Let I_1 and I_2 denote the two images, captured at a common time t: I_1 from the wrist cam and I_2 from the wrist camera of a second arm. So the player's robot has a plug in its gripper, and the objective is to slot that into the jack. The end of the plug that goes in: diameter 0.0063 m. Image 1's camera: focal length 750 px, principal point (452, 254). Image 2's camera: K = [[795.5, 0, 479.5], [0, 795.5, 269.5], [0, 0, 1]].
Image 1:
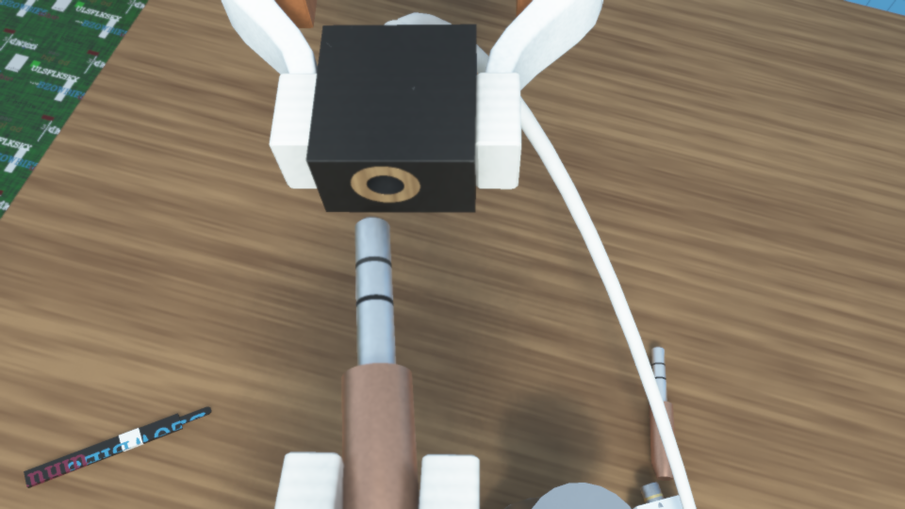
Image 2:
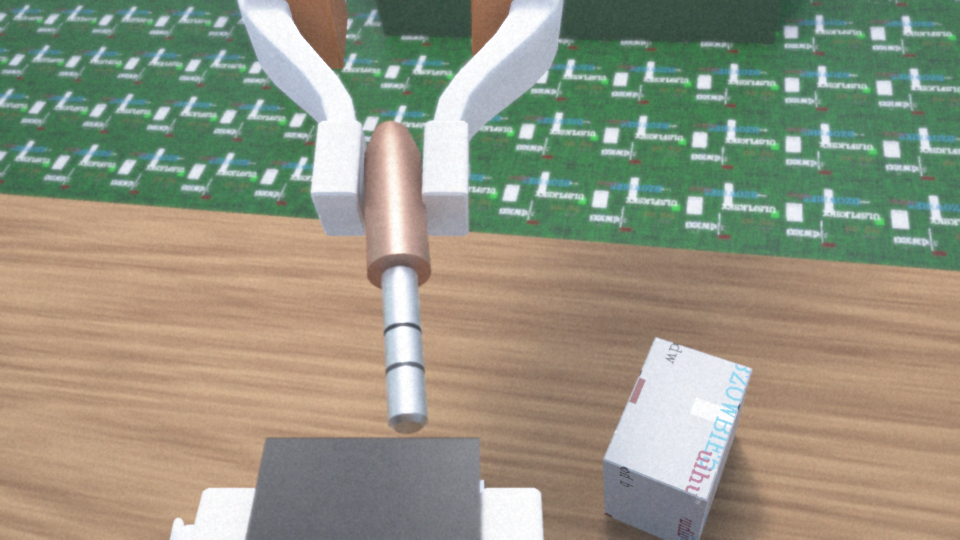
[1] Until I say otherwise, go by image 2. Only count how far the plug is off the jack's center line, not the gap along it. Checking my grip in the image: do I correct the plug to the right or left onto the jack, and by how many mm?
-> Left, 2.3 mm
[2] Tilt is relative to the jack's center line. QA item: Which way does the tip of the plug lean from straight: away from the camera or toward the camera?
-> The tip leans 5° away from the camera.
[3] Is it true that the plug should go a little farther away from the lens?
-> No
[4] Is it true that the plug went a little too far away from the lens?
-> Yes
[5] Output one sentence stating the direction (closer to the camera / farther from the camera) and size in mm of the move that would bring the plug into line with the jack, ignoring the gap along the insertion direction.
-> Move it 1.1 mm closer to the camera.
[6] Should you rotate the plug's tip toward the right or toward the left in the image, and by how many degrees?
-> Toward the left, 7°
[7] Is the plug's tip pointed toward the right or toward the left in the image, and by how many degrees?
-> Toward the right, 7°
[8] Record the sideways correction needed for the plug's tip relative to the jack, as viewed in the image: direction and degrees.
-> Left, 7°
